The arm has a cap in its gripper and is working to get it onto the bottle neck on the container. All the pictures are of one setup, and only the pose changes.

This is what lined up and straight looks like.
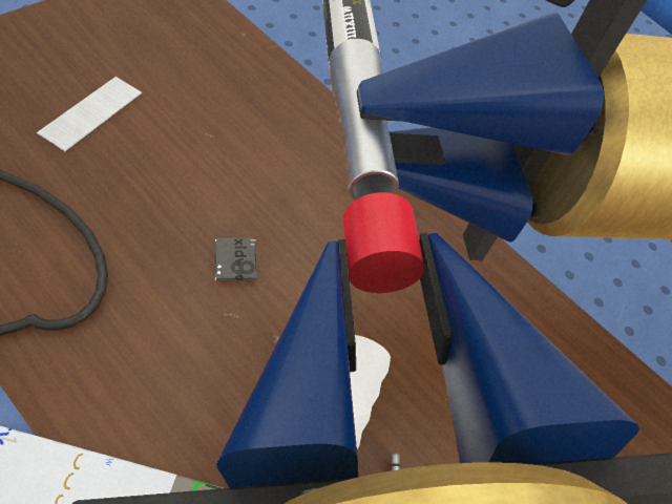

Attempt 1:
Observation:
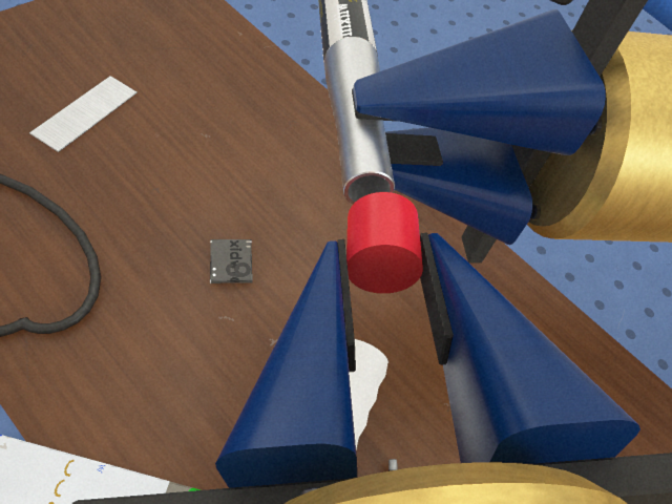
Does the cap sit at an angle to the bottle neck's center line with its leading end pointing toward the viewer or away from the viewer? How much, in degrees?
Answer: 7° away
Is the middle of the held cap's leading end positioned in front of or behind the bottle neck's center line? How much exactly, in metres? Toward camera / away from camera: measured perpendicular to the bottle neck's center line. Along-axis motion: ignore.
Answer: 0.004 m behind
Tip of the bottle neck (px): [369, 190]

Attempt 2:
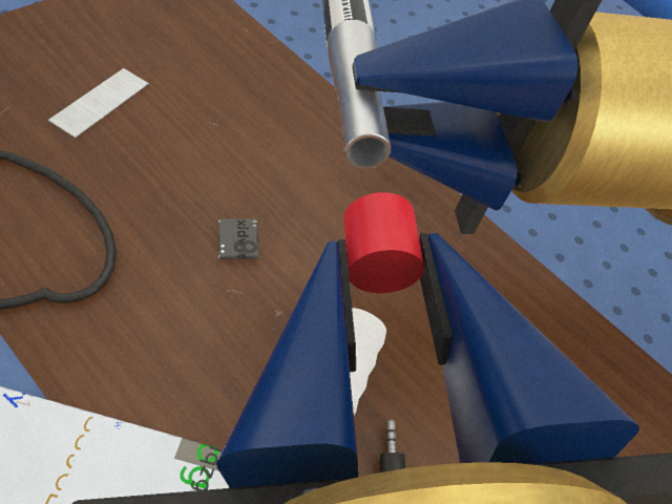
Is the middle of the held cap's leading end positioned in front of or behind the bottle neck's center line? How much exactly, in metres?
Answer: 0.002 m in front
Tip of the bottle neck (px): [367, 152]

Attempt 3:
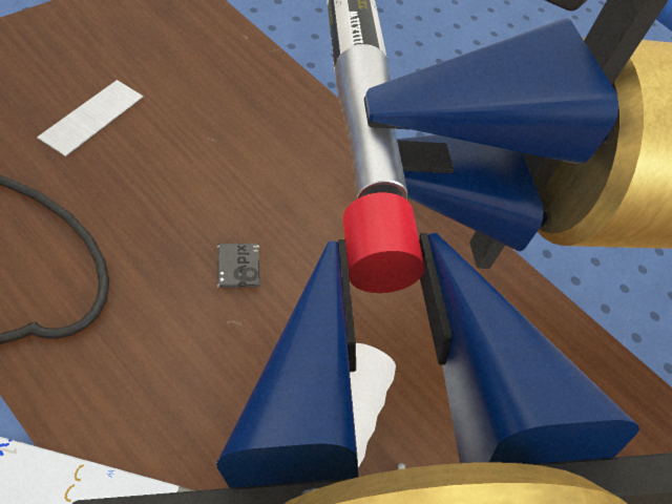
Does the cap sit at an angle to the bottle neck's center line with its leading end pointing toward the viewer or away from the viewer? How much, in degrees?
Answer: 0°
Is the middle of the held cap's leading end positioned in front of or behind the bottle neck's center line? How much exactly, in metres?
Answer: 0.000 m
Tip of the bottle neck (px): [382, 198]
